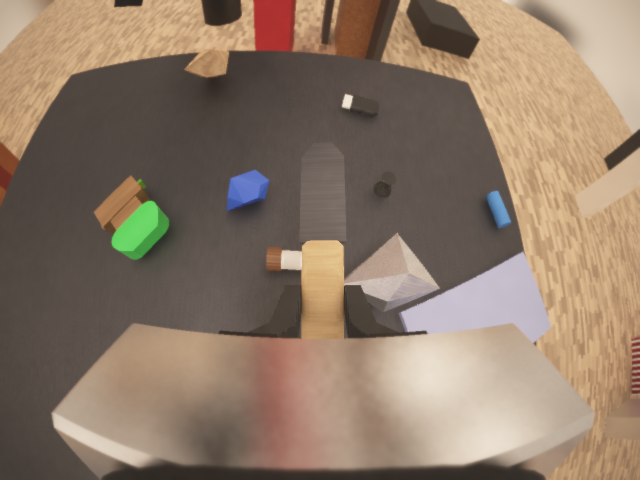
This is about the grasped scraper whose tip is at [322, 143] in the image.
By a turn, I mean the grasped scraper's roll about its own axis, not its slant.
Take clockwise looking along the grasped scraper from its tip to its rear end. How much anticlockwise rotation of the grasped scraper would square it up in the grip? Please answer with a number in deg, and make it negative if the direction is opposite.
5
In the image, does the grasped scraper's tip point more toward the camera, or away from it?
Away
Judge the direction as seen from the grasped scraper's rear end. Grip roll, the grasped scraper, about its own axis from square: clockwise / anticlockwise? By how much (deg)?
5° anticlockwise
